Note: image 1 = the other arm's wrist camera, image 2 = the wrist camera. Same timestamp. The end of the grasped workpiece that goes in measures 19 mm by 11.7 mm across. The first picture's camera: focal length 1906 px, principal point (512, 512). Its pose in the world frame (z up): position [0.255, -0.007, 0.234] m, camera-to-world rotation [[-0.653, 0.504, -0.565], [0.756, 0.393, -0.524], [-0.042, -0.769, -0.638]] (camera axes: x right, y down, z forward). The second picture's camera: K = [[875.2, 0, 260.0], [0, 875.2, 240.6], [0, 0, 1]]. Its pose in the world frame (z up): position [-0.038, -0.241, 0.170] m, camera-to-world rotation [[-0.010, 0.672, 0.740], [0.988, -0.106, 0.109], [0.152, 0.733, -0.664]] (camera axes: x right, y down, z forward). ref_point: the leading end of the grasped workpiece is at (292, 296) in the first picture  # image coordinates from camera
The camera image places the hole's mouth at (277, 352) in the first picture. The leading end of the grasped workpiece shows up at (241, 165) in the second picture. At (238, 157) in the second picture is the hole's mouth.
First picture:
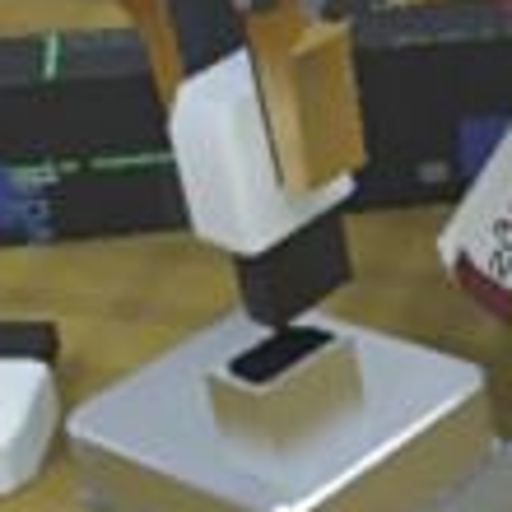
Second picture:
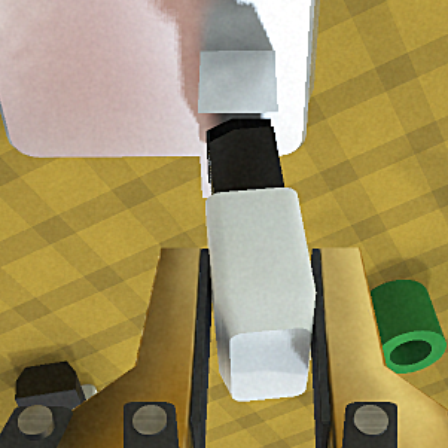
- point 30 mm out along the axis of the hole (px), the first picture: (239, 197)
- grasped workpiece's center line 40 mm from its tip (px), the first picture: (248, 90)
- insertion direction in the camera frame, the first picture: [0.14, 0.81, 0.56]
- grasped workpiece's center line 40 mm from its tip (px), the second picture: (267, 348)
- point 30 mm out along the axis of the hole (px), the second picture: (239, 274)
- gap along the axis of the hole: 0.0085 m
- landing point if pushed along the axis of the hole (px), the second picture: (241, 135)
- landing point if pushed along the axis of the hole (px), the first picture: (302, 338)

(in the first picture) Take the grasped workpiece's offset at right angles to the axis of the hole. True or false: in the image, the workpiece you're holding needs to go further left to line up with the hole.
True

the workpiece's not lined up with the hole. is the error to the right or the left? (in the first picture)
to the right

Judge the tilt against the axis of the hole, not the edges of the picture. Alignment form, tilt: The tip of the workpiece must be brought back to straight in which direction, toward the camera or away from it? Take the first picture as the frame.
The tip must be brought back 6° toward the camera.

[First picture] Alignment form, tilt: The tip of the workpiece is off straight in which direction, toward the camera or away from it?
The tip is off straight by 6° away from the camera.

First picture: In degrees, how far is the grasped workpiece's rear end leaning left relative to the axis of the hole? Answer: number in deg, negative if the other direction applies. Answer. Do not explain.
-1

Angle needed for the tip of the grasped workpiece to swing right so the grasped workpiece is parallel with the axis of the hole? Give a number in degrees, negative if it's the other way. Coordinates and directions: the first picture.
1

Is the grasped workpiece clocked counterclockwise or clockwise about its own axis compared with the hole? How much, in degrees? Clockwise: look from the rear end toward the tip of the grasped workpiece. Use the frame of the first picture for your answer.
counterclockwise, 1°

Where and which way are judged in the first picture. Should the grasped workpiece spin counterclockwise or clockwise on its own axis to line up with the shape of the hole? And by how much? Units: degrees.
clockwise, 1°

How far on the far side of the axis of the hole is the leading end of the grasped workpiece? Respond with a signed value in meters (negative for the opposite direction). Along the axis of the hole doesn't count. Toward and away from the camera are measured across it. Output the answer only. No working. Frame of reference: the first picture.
0.0030

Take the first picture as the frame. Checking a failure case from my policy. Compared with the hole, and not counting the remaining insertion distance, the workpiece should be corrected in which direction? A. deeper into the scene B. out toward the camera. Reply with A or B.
B

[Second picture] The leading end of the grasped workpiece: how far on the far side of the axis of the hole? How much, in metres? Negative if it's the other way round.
-0.0057

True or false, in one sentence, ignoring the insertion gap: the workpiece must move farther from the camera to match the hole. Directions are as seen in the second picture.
True, it must move farther from the camera.
